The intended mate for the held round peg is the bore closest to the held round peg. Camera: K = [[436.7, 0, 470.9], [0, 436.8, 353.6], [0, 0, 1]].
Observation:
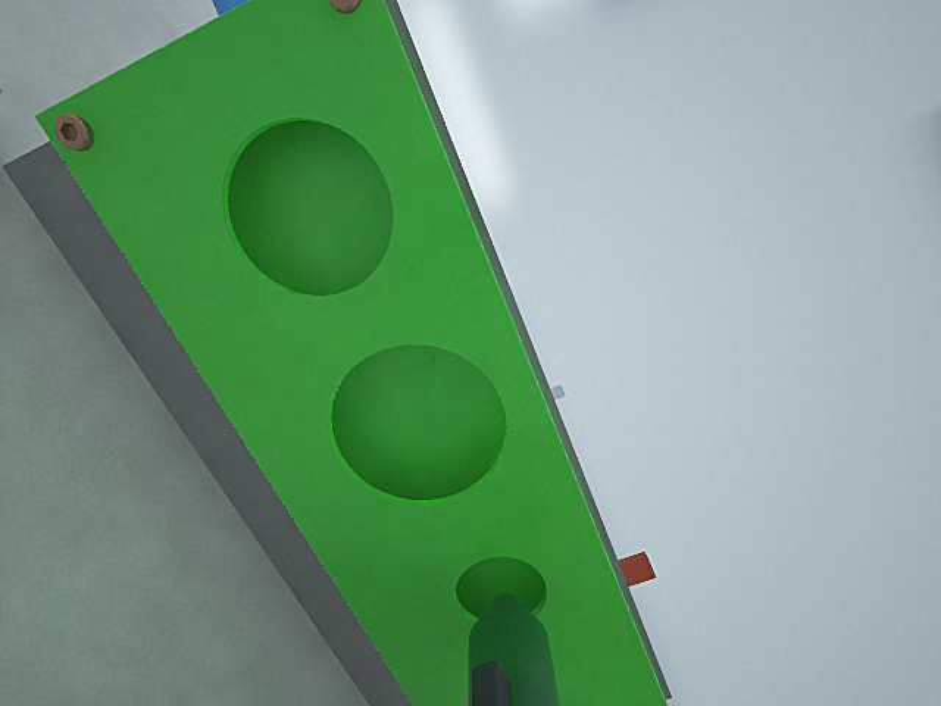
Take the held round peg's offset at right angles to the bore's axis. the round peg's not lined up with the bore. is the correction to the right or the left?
to the left

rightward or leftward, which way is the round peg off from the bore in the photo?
rightward

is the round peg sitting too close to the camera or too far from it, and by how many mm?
too far from the camera, 2.0 mm

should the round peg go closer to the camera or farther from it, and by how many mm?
closer to the camera, 2.0 mm
